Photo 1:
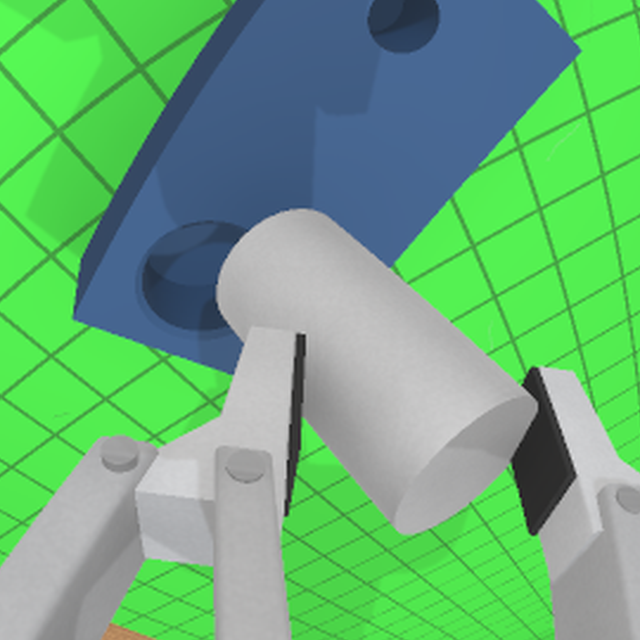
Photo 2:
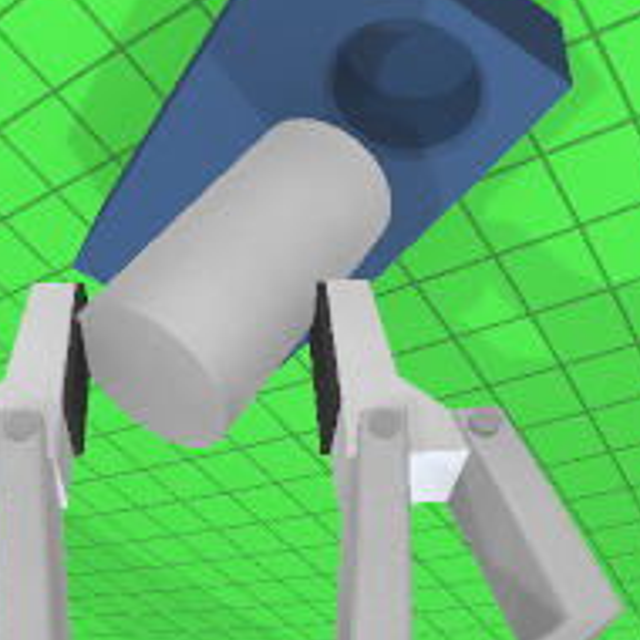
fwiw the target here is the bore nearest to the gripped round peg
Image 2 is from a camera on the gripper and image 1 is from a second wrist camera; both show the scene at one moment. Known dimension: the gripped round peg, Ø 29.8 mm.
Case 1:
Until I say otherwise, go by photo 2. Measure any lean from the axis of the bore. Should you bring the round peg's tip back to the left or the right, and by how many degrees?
The left, 20°

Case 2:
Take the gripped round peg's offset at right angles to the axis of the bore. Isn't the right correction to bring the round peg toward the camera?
Yes

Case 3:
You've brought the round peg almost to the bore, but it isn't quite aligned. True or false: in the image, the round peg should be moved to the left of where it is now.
False
